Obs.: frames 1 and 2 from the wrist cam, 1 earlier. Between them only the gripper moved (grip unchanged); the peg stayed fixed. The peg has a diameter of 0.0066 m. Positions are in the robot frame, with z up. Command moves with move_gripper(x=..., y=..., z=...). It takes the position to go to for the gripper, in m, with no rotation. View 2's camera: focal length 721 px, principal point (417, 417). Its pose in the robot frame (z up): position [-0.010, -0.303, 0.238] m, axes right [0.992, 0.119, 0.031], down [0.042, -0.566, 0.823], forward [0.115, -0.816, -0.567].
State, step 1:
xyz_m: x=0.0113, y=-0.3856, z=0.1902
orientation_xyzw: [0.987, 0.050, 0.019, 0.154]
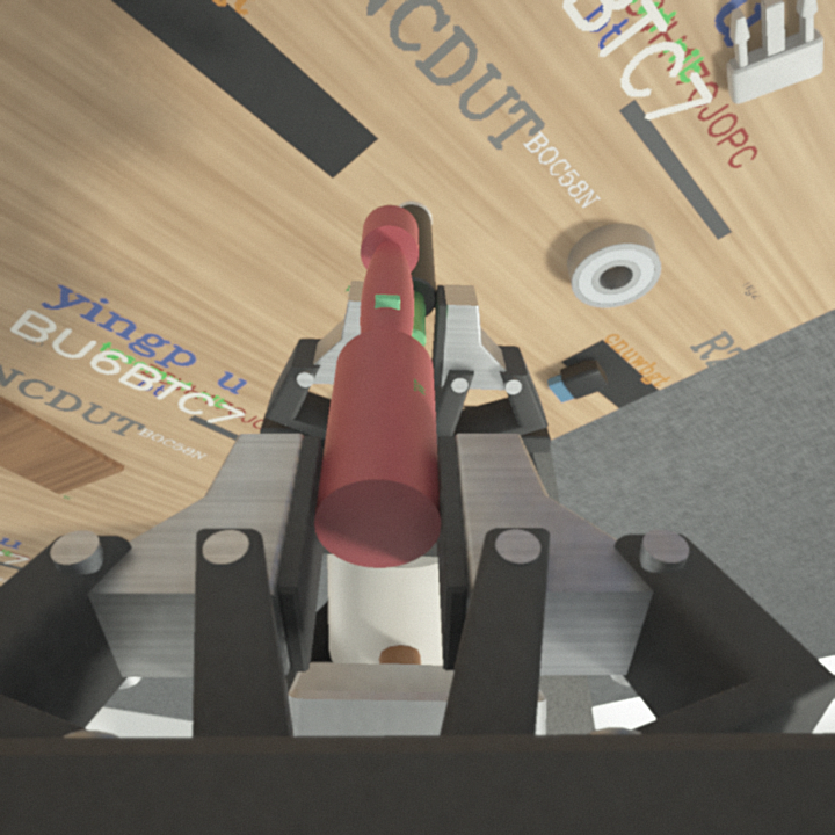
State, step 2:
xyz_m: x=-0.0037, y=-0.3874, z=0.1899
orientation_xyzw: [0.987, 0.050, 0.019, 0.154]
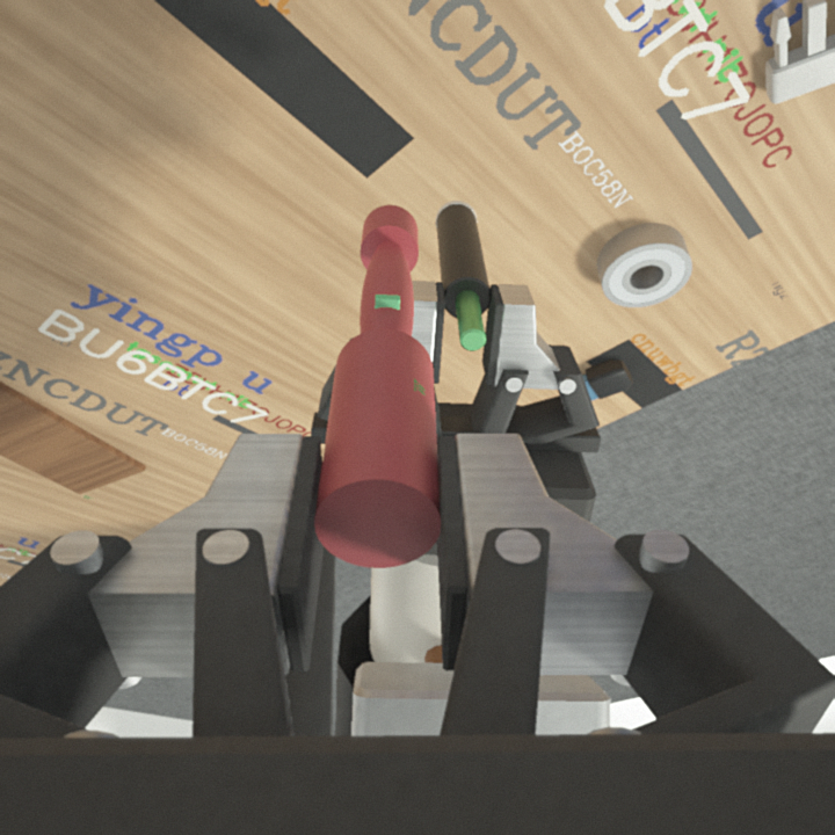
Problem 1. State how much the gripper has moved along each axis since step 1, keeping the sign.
x=-0.0150, y=-0.0018, z=-0.0003
